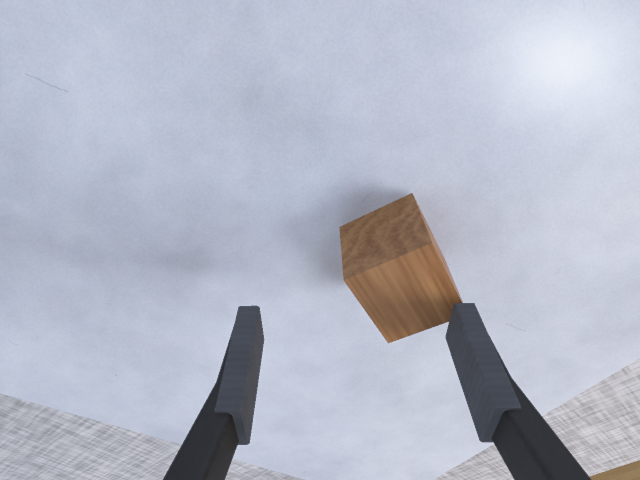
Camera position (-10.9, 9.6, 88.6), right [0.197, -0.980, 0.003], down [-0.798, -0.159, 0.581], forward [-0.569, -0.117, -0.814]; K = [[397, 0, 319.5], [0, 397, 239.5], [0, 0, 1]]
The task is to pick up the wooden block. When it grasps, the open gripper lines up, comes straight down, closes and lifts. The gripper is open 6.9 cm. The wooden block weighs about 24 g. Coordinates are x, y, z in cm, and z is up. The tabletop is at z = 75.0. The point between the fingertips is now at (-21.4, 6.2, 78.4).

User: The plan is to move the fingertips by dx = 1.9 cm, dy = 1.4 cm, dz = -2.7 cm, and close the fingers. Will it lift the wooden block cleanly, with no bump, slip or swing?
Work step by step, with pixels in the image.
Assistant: Open fingertips: (239, 235) and (414, 232)
Their height above the table: 0.8 cm
Way in: a finger hits the wooden block at (435, 254).
Answer: No

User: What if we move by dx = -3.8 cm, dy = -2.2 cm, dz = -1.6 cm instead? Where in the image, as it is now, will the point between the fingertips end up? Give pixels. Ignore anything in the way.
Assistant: (379, 358)
